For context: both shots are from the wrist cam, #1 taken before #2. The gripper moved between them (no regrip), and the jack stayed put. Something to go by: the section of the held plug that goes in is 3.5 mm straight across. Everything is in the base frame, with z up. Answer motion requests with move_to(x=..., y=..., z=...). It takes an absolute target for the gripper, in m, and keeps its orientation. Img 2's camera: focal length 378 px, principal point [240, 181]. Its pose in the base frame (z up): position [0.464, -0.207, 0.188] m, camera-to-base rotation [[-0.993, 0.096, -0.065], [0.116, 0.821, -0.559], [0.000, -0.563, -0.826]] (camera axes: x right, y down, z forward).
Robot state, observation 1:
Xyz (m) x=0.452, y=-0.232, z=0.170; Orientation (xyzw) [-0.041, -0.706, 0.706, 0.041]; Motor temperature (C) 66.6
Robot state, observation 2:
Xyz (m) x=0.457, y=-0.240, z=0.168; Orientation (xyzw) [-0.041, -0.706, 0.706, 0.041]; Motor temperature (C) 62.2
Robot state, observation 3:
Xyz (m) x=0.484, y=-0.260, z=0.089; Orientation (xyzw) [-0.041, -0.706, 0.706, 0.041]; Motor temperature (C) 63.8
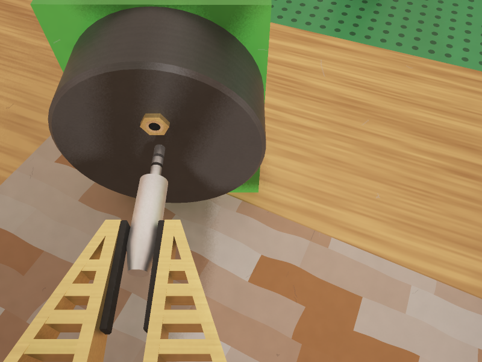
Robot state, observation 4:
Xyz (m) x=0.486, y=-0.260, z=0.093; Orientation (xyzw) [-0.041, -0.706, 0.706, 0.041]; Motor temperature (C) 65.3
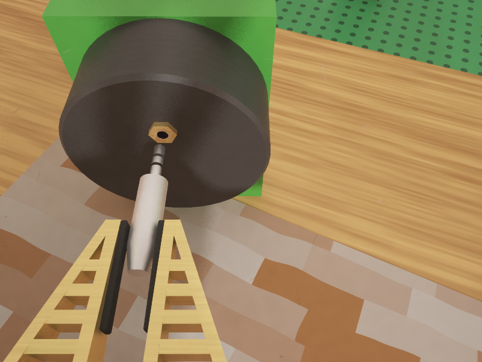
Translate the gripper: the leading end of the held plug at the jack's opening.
move_to(x=0.486, y=-0.267, z=0.091)
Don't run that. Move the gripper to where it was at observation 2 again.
move_to(x=0.457, y=-0.240, z=0.168)
